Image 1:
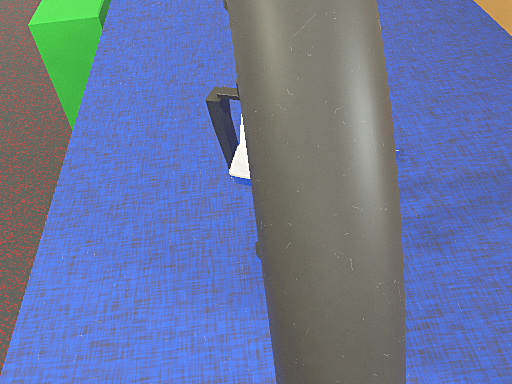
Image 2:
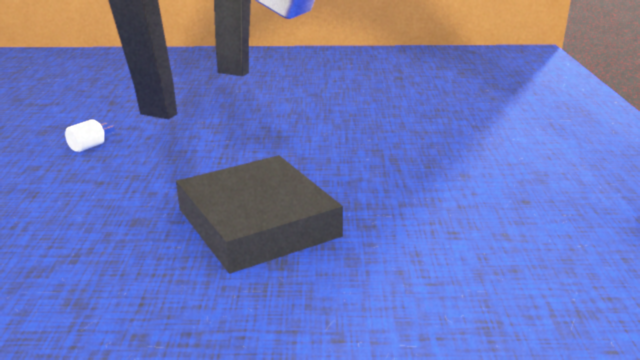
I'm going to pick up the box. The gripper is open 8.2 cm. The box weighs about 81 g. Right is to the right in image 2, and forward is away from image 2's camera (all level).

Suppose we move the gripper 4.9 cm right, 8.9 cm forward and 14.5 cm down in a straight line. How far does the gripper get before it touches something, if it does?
About 12.7 cm
